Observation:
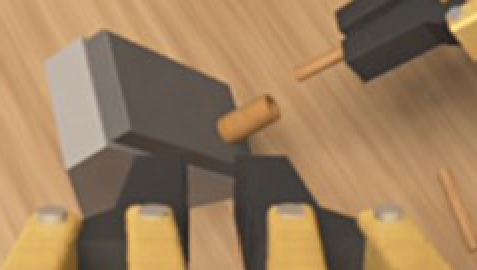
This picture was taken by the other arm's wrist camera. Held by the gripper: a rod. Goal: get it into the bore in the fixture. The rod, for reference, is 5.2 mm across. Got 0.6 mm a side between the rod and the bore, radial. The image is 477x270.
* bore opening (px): (272, 106)
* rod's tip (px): (296, 74)
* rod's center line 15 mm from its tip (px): (334, 55)
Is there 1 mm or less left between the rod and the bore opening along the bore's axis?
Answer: no
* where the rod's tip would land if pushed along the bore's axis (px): (271, 89)
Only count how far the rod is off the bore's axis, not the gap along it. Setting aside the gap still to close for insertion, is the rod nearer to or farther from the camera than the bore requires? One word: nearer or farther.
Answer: farther
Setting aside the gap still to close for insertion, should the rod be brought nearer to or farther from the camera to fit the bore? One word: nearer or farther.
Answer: nearer
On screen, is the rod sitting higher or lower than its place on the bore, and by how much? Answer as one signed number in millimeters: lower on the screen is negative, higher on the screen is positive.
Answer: +5.2 mm
